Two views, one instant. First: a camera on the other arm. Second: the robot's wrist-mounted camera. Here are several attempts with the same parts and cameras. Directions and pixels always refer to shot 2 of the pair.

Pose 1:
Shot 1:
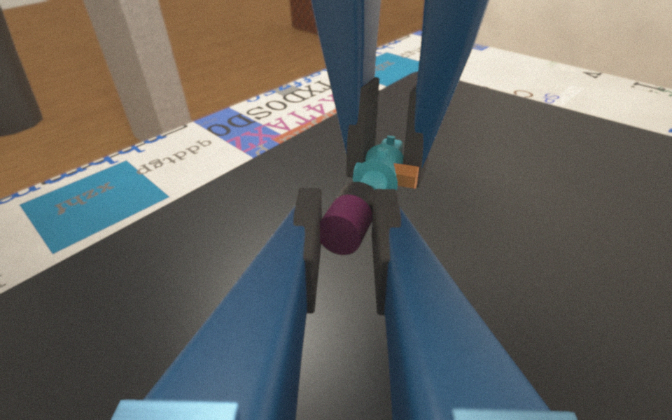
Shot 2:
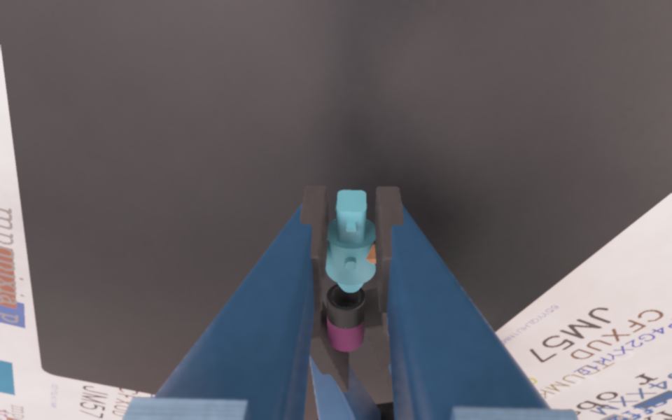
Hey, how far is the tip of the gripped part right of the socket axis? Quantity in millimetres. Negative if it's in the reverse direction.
1.6

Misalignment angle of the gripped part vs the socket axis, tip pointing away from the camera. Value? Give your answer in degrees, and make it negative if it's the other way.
0

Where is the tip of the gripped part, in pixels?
x=350, y=285

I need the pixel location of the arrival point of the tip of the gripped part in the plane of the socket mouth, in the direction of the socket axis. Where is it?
x=350, y=295

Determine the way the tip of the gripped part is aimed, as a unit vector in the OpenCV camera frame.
[0.01, 0.81, 0.58]

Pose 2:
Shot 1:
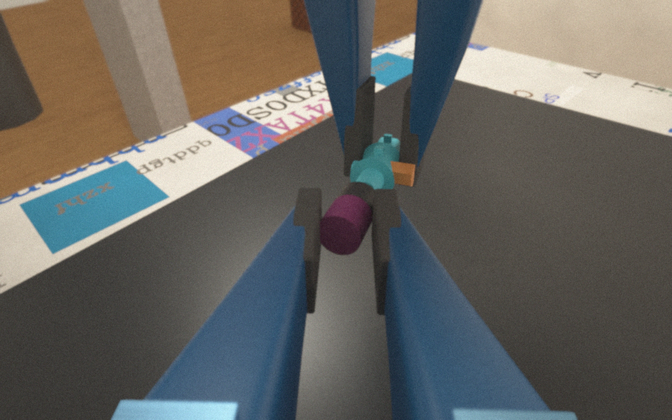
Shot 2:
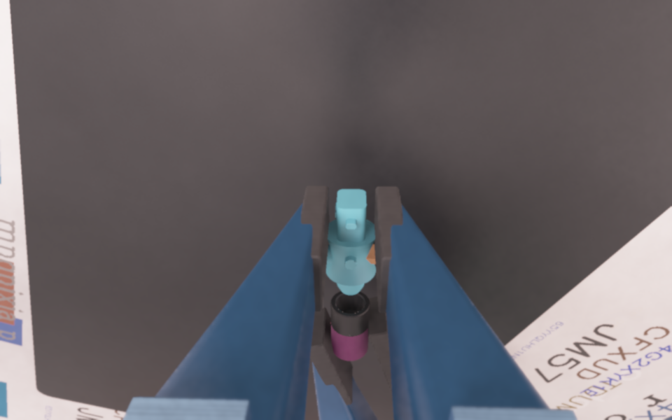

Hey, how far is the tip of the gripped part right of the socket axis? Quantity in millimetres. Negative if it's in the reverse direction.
0.0

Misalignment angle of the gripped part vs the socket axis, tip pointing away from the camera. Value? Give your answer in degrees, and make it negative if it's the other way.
0

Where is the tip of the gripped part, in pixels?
x=350, y=288

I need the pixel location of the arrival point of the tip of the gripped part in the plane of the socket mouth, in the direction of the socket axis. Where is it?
x=350, y=302

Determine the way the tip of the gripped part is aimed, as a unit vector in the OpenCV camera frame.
[0.01, 0.85, 0.53]

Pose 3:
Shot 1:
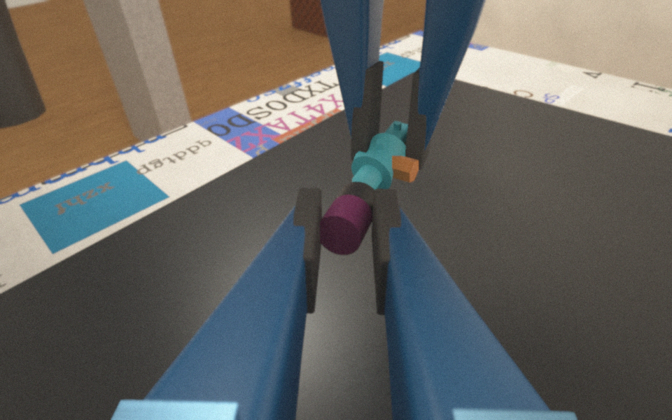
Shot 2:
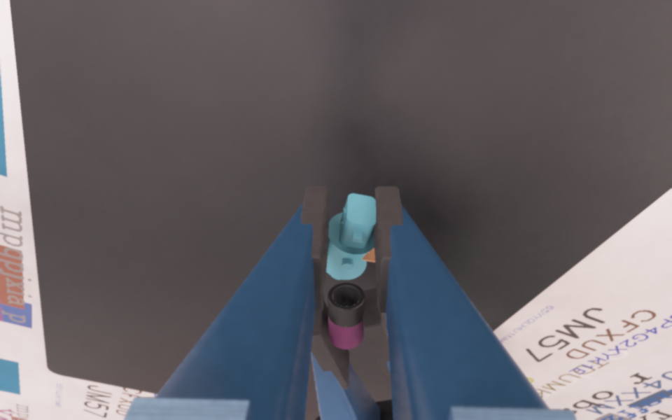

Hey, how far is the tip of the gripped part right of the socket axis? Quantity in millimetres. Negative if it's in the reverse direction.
-3.1

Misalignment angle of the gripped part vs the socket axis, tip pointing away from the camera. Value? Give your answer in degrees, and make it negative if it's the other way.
15

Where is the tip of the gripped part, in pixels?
x=338, y=271

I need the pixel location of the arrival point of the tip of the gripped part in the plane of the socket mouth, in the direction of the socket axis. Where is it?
x=338, y=291

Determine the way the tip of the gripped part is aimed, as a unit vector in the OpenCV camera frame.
[-0.19, 0.63, 0.76]

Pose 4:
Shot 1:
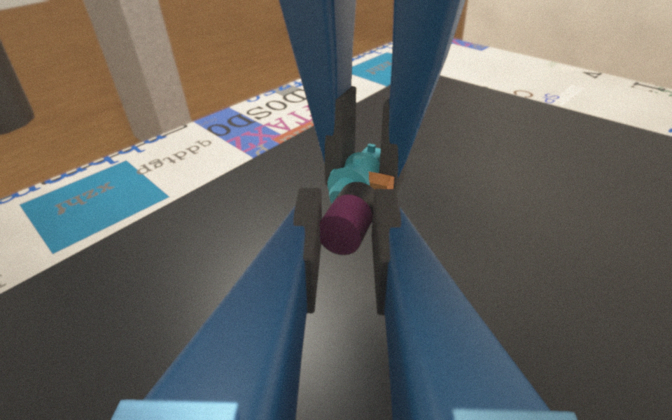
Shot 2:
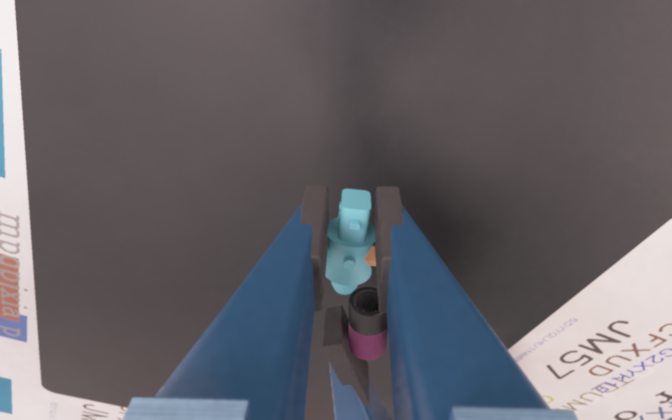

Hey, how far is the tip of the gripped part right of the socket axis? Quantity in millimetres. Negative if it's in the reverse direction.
-9.4

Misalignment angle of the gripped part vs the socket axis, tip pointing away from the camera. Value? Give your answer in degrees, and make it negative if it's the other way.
-1

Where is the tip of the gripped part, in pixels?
x=343, y=287

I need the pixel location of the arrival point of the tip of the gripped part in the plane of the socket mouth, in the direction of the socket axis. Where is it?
x=343, y=293

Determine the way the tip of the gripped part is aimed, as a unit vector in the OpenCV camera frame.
[-0.09, 0.84, 0.54]
